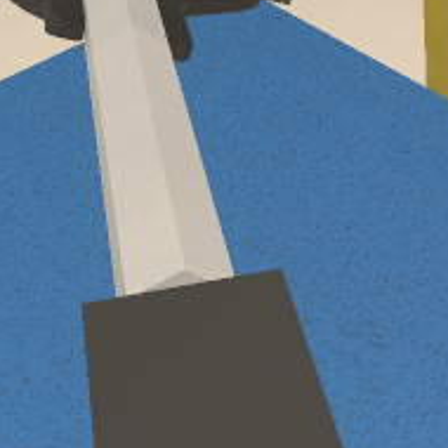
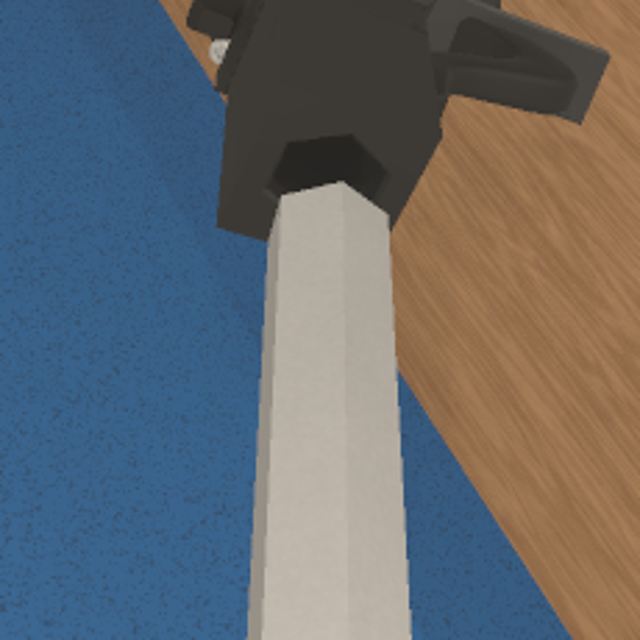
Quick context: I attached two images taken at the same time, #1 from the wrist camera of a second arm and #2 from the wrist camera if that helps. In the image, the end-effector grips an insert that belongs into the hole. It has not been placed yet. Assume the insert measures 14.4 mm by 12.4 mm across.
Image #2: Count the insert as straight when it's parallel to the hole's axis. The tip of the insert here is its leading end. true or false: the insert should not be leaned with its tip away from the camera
false
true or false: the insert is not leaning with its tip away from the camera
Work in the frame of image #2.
true
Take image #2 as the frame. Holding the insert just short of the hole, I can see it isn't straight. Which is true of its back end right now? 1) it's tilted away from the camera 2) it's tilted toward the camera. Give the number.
1
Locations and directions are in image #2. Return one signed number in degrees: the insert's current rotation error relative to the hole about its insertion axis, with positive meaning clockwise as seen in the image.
-8.2
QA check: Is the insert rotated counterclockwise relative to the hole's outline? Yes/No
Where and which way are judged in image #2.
Yes
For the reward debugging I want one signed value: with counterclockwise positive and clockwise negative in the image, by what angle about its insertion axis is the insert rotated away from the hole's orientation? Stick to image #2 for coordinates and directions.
8.2°
